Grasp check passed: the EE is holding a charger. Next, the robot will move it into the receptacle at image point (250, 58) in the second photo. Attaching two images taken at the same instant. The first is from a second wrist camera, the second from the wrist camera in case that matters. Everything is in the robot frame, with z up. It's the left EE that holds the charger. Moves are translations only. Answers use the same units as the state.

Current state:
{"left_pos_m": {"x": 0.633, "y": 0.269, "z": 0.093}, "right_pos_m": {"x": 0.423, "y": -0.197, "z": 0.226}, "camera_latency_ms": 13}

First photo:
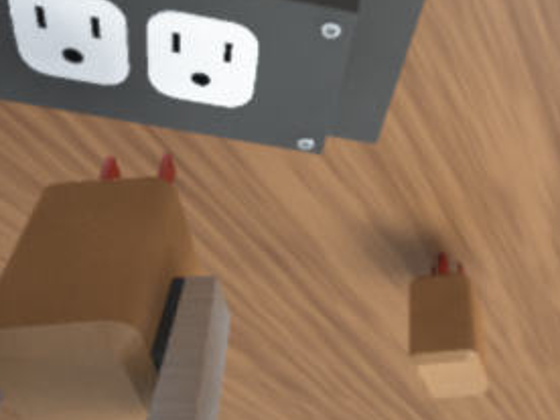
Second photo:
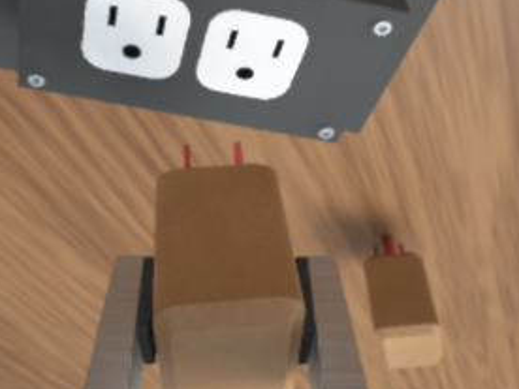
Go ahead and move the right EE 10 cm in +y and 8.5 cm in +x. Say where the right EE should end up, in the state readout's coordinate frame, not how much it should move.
{"x": 0.508, "y": -0.097, "z": 0.226}

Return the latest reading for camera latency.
13 ms
